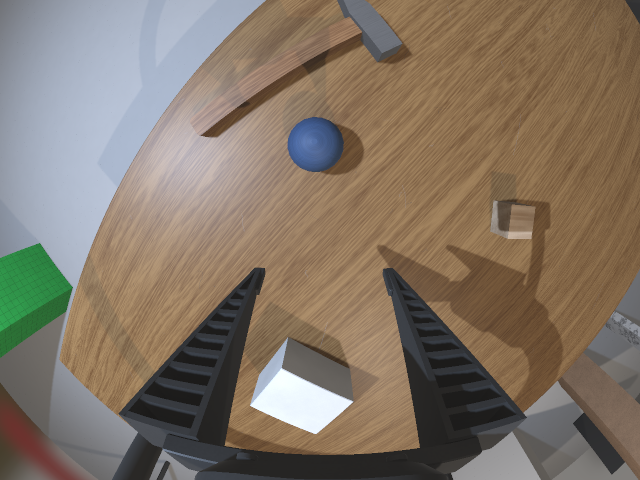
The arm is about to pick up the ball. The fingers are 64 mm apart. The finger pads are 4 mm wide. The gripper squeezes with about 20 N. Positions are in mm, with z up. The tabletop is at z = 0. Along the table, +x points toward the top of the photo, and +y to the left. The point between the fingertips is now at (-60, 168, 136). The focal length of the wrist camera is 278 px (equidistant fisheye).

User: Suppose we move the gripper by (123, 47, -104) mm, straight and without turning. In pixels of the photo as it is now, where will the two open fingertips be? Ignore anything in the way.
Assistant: (236, 98) and (307, 94)

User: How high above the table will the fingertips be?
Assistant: 32 mm

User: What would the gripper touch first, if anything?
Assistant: Nothing

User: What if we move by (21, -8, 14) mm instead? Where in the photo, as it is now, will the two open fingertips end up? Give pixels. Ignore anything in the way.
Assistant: (274, 239) and (407, 240)

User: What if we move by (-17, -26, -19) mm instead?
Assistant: (314, 285) and (414, 285)
